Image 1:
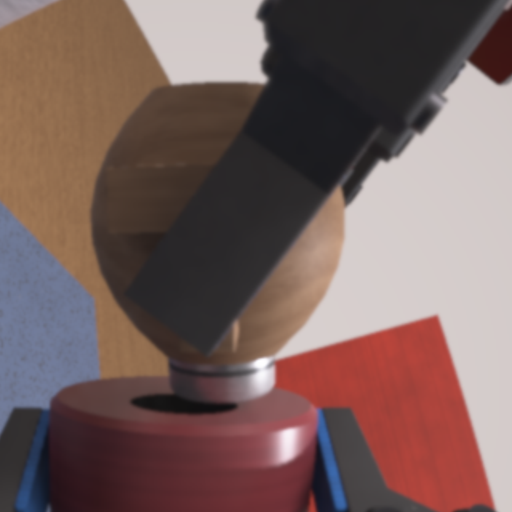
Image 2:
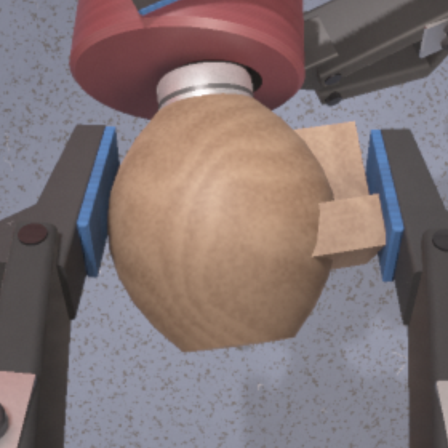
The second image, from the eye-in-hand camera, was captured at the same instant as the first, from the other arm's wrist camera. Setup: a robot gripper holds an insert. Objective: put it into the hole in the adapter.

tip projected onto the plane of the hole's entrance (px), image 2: (204, 67)
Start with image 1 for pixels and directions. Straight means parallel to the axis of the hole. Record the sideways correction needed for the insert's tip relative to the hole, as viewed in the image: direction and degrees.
Left, 4°
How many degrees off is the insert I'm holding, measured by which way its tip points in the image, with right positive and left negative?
4°
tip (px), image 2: (203, 81)
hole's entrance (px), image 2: (216, 80)
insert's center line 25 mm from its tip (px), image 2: (219, 207)
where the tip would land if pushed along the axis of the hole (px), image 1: (220, 403)
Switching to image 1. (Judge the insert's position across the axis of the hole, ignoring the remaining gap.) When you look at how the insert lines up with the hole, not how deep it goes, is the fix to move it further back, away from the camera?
No
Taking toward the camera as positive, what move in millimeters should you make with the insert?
1.5 mm
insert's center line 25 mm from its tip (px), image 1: (218, 240)
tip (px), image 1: (221, 386)
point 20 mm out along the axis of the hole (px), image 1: (189, 285)
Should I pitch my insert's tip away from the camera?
No.
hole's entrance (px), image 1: (184, 403)
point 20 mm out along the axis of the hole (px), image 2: (213, 175)
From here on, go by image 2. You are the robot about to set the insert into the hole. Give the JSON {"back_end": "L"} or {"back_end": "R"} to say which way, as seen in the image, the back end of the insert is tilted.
{"back_end": "R"}
